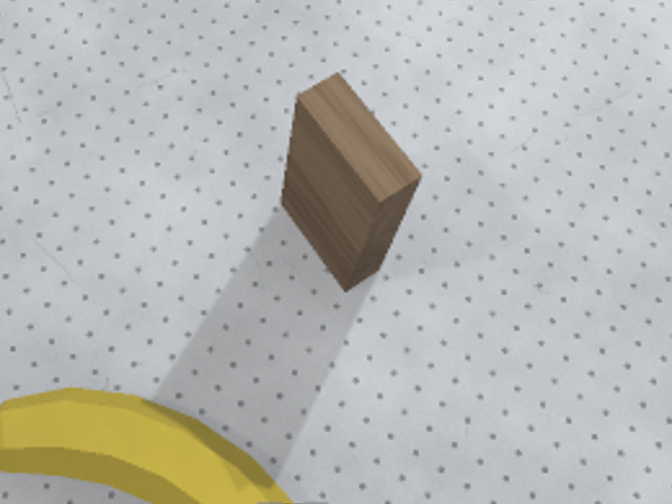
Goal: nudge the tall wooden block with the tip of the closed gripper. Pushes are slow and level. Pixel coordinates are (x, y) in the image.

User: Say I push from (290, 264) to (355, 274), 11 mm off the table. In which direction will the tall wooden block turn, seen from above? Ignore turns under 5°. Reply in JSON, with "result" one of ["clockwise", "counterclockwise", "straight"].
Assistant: {"result": "counterclockwise"}

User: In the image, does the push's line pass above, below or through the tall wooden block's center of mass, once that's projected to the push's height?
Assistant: Below it

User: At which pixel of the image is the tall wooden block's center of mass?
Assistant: (341, 191)
